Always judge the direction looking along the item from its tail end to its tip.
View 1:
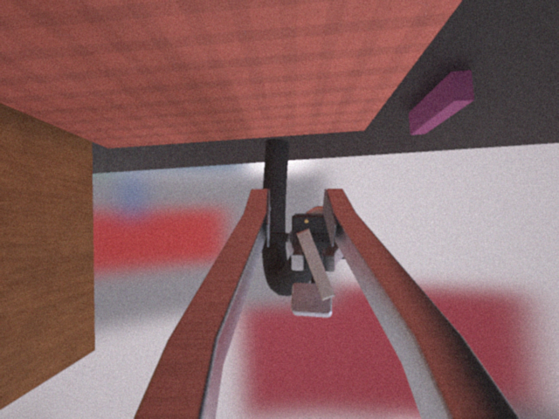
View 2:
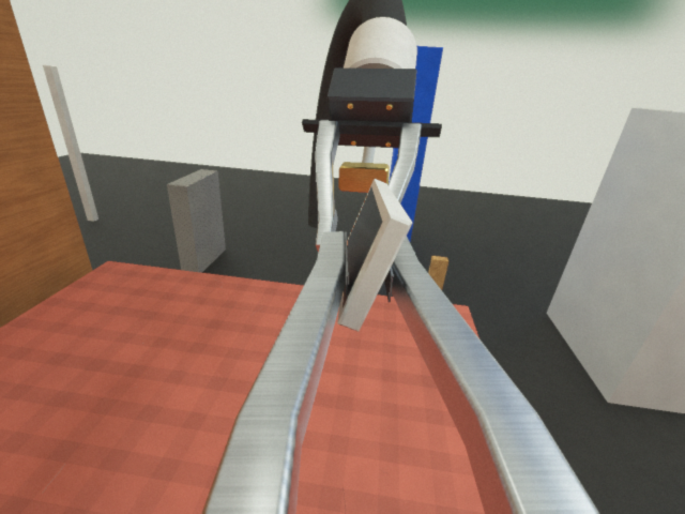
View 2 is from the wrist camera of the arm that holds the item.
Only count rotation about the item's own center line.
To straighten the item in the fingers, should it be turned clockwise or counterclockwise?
Counterclockwise
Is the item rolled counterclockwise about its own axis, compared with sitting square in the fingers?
No
